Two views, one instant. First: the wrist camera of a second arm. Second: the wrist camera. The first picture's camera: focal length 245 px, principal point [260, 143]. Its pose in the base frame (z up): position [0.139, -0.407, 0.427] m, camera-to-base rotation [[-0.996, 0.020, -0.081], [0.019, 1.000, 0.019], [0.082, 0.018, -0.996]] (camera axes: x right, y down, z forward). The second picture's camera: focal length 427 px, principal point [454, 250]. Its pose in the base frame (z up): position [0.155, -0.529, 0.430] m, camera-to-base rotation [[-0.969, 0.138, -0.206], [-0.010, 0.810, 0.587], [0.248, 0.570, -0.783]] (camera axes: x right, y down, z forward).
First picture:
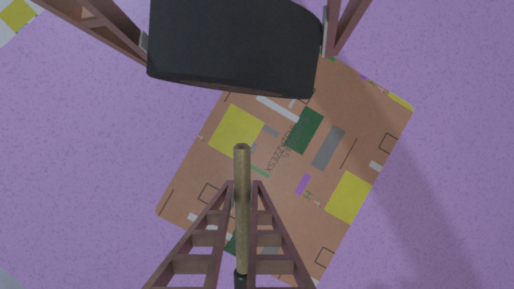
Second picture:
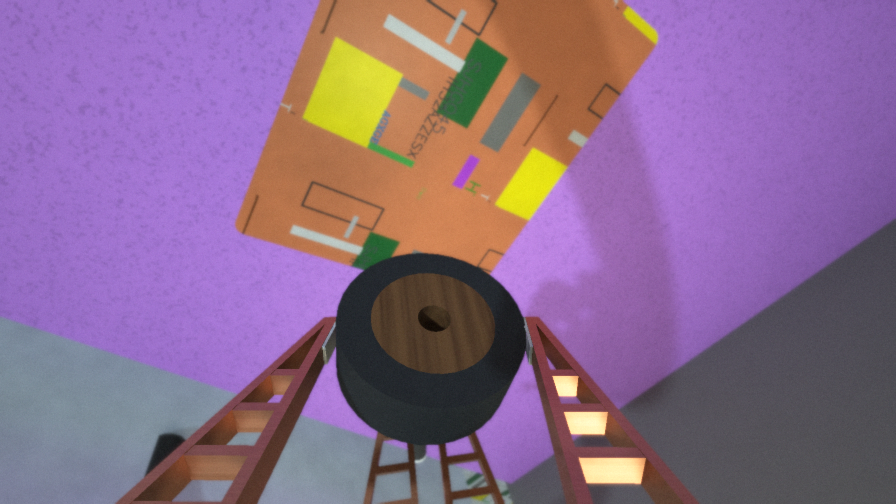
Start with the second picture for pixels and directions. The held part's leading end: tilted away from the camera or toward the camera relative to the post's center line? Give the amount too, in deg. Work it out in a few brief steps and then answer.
If it were straight, the held part would be seen about 28° from end-on
It's seen about 34° from end-on
Its back end leans 34 - 28 = 6° away from the camera, so its leading end points toward the camera
So: Toward, 6 degrees
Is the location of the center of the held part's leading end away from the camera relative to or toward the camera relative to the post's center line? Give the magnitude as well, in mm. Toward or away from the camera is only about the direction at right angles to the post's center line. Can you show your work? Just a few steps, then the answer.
The second picture: leading end at [424, 360], post at [417, 328]
The first picture: leading end at [232, 89], post at [241, 144]
Let g be the gap along the axis, d the offset away from the second picture's camera, and s the offset to the right in the second picture
s ≈ 2.4 mm
In the second picture it looks -9.7 mm out along the axis: 0.53 g + 0.85 d - 0.01 s = -9.7
In the first picture it looks 18.4 mm out along the axis: 0.97 g + 0.22 d - 0.04 s = 18.4
Solving: g = 25.2 mm, d = -27.1 mm
So: Toward, 27.1 mm
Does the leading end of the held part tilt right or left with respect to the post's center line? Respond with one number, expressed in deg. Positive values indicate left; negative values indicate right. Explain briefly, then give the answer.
Leading end at [424, 360]
20 mm back along its center line: [433, 320]
If it were straight, that would be at [425, 325]
The difference has a component of 8.9 px right
At about 3.62 px/mm, that's 8.9 / 3.62 = 2.5 mm
Its back end leans asin(2.5 / 20) = 7° that way, so its leading end points left
So: 7
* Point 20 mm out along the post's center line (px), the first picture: [240, 100]
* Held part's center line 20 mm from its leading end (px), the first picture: [239, 26]
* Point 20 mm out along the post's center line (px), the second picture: [417, 298]
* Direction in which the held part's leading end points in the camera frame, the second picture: [-0.18, 0.73, 0.66]
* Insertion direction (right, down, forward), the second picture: [-0.06, 0.67, 0.74]
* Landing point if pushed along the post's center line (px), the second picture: [423, 394]
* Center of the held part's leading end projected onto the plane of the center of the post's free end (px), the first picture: [234, 161]
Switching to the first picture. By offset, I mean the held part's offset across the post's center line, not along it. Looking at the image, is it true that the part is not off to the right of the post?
Yes
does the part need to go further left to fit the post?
no
